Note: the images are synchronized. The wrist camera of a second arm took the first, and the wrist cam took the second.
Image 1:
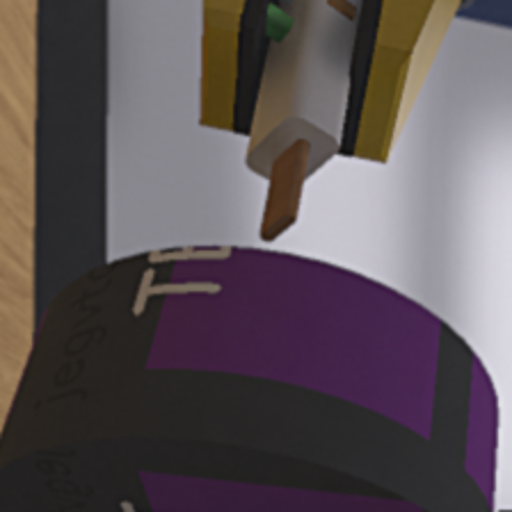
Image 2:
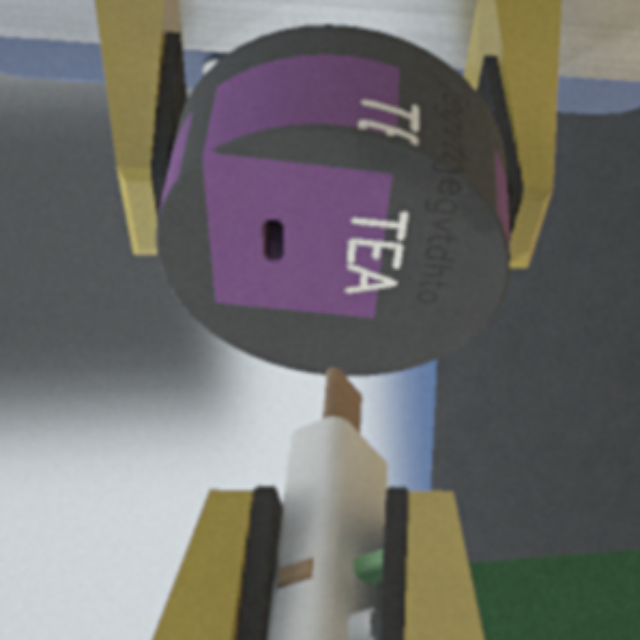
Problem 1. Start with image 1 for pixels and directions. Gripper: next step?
Swing the held piece's back end 6° farther from the camera, pivoting on its tip. Roll it 37° clockwise, as seen from its back end. Shift the held piece 8.3 mm right and 2.3 mm closer to the camera. Then guide it straight in.
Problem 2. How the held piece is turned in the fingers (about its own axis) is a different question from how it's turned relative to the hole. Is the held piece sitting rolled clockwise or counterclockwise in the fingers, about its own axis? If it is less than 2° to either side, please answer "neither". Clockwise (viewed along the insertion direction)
counterclockwise
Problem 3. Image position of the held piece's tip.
[277, 228]
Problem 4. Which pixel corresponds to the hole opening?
[347, 384]
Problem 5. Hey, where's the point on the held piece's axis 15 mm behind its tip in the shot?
[300, 105]
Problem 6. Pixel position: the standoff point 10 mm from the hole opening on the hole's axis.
[361, 290]
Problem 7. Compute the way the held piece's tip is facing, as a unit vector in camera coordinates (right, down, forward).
[-0.12, 0.91, -0.40]
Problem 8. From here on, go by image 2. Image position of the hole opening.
[274, 241]
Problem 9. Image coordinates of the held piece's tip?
[344, 383]
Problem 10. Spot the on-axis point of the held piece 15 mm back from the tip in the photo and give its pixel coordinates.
[336, 507]
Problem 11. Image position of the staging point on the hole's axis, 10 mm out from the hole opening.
[264, 312]
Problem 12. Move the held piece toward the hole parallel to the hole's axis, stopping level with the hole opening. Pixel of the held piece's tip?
[353, 256]
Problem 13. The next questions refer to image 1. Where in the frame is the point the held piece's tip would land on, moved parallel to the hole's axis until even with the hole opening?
[244, 381]
